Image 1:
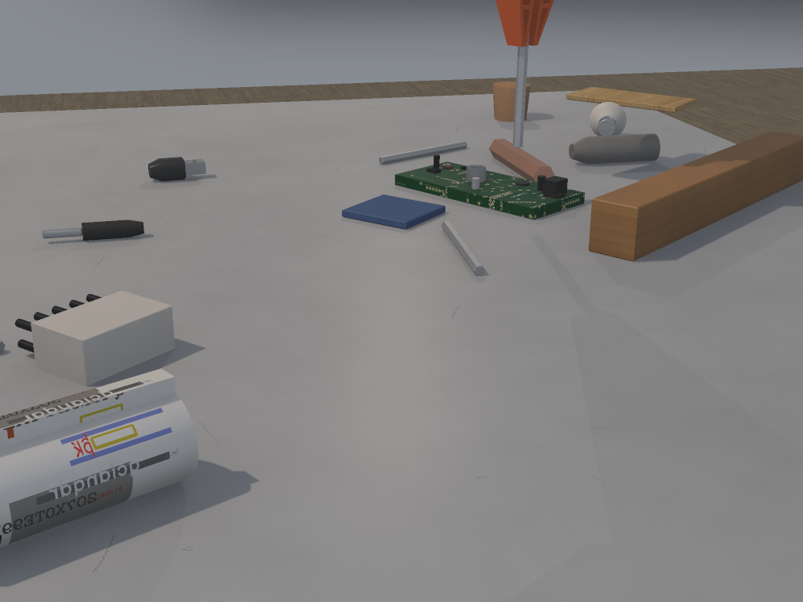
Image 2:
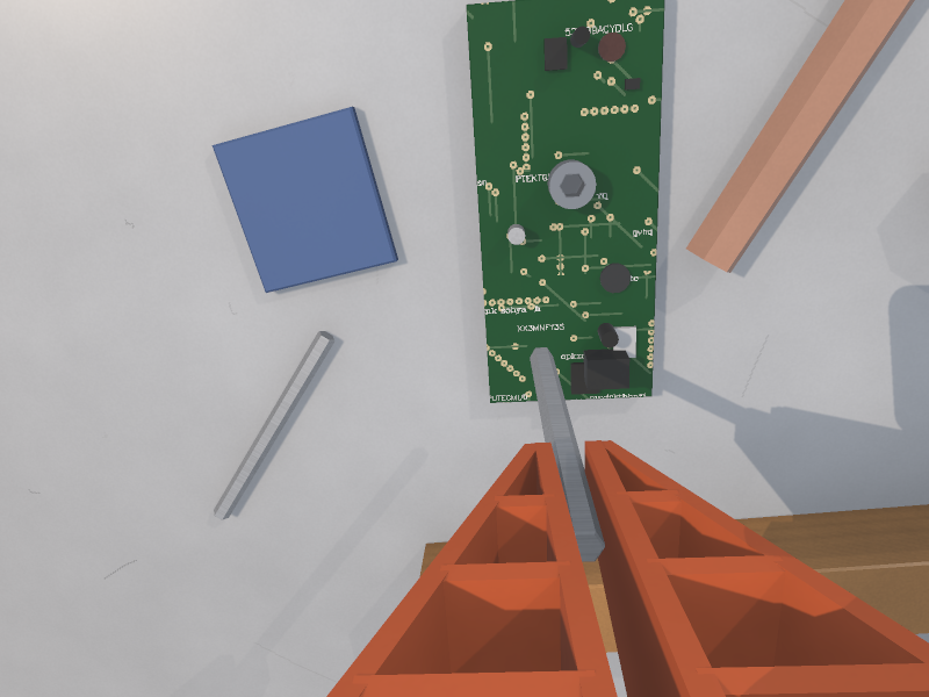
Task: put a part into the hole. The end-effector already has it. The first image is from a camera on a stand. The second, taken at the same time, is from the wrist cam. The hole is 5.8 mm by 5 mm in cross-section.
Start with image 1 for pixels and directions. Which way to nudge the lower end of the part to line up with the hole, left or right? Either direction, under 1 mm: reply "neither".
Left
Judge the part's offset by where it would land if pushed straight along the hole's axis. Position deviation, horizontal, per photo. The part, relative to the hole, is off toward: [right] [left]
Right
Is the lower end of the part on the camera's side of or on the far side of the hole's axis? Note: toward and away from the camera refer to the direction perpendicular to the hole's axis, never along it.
Camera's side
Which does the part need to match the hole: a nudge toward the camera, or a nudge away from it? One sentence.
It needs a nudge away from the camera.
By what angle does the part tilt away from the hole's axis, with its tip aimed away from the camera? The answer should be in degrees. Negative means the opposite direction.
-1
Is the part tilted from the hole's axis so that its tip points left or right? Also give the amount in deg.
Left, 1°
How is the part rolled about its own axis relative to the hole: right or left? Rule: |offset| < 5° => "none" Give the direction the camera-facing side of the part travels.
none
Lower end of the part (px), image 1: [517, 146]
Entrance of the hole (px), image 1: [476, 167]
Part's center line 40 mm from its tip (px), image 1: [521, 69]
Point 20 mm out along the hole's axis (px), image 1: [477, 131]
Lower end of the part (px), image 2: [541, 356]
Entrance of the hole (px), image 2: [572, 185]
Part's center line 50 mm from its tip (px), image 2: [566, 466]
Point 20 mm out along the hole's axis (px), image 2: [582, 196]
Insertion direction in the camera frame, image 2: [0.05, -0.35, 0.94]
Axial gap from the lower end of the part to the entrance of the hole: 18.5 mm
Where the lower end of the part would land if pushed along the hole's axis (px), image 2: [537, 331]
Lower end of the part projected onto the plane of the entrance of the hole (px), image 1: [516, 181]
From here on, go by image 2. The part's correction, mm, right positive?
6.9 mm
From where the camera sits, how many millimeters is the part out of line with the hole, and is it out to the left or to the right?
6.9 mm, to the left
